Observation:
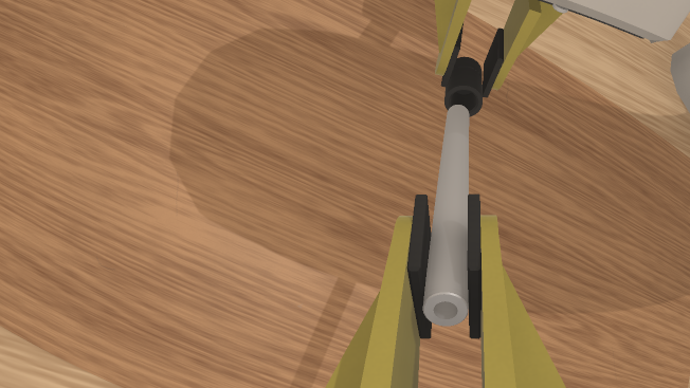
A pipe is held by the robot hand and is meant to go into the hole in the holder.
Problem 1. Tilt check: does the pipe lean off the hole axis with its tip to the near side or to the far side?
Far side

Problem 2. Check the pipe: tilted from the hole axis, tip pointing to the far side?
Yes
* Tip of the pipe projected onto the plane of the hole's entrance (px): [458, 101]
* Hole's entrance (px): [463, 102]
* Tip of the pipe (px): [458, 115]
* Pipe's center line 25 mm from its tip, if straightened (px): [456, 159]
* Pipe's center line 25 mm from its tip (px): [456, 141]
